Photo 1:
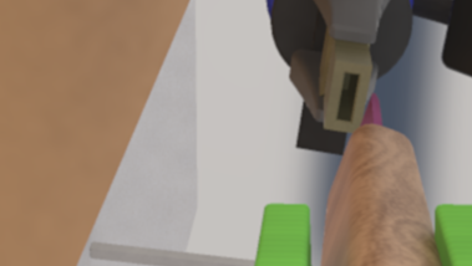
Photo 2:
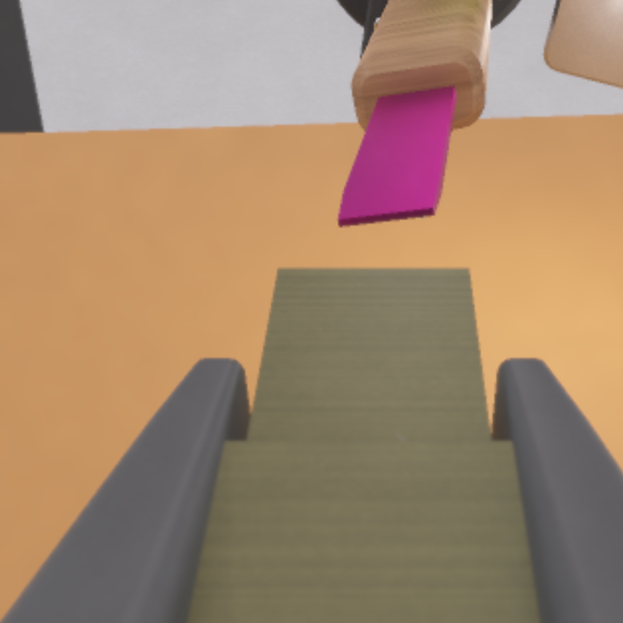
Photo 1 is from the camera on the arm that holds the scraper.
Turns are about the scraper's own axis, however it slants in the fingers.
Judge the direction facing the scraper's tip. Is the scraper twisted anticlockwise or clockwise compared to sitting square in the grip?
anticlockwise
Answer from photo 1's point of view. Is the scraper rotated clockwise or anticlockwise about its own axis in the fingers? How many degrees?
21° clockwise
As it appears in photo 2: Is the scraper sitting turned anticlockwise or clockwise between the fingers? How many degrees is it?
21° anticlockwise
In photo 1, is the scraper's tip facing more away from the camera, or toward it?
away
